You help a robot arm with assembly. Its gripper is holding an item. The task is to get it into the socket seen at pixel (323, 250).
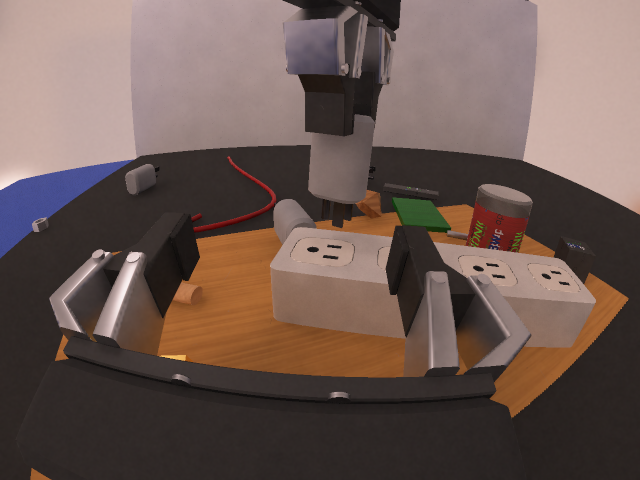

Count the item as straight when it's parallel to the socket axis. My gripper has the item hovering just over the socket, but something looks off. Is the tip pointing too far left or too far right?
Too far left.
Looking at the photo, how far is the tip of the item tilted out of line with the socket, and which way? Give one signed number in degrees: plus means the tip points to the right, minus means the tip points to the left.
-2.3°
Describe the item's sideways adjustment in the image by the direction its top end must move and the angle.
Left, 2.3°
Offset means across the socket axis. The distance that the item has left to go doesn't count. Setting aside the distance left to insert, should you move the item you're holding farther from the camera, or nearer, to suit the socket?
Nearer
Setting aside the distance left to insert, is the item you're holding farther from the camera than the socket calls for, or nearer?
Farther
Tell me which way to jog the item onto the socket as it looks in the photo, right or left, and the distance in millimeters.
Left, 5.2 millimeters
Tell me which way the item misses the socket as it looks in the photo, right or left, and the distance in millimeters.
Right, 5.2 millimeters
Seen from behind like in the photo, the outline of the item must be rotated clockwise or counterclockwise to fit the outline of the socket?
counterclockwise
